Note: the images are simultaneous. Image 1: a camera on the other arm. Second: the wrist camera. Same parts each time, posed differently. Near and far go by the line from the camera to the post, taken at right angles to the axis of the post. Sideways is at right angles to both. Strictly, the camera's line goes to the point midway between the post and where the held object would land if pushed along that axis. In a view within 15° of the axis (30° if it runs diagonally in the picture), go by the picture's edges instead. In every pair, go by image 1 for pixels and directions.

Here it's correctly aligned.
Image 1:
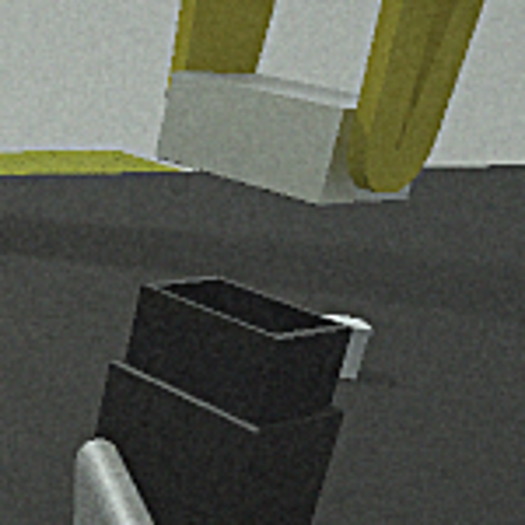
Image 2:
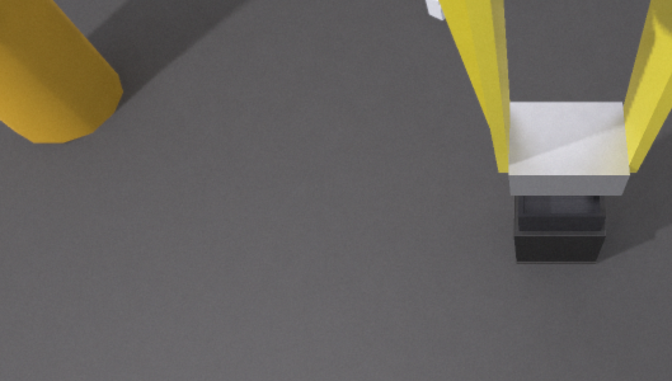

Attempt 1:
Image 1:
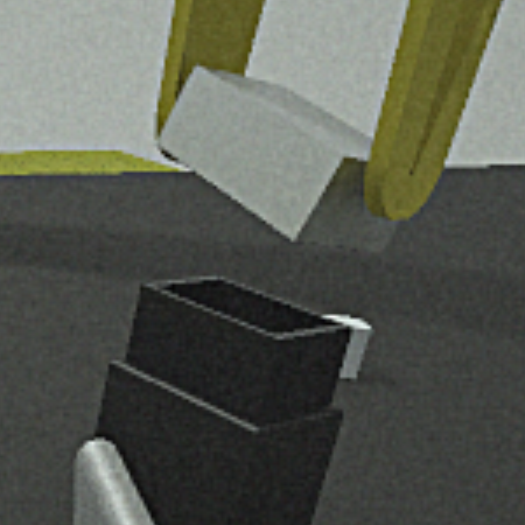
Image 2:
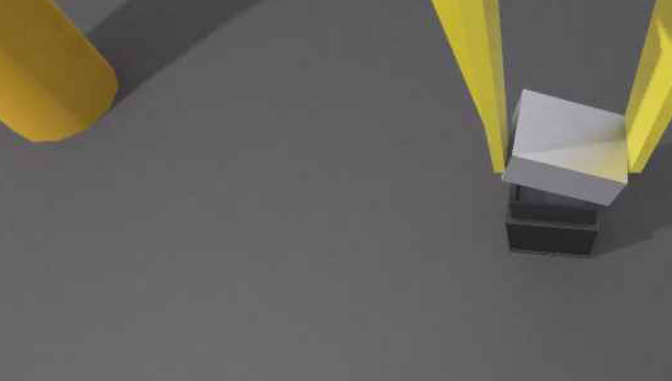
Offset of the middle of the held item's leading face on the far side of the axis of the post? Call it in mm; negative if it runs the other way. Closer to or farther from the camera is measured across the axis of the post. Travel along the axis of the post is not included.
-2
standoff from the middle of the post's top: 22 mm

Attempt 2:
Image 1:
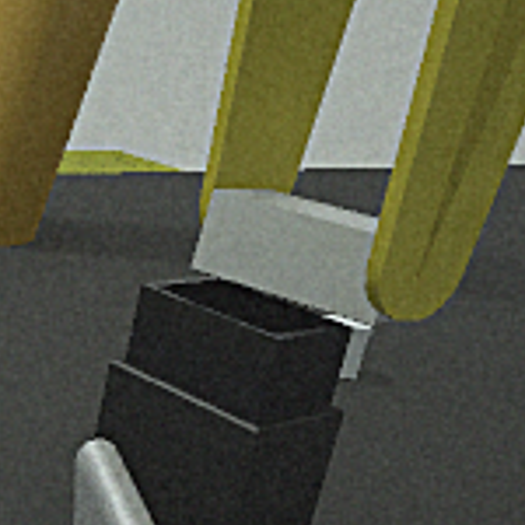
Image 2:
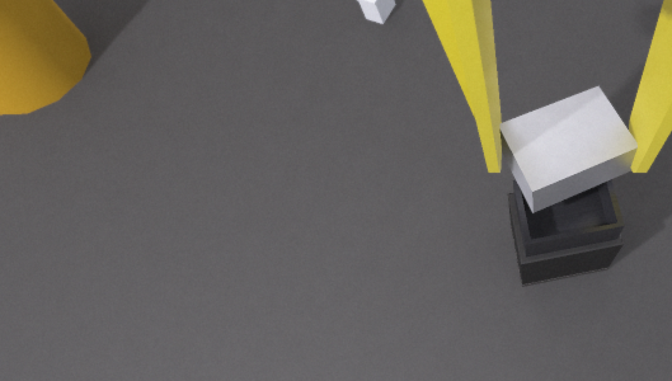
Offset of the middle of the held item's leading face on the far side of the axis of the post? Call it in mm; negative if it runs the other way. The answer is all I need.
+11
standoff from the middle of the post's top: 2 mm
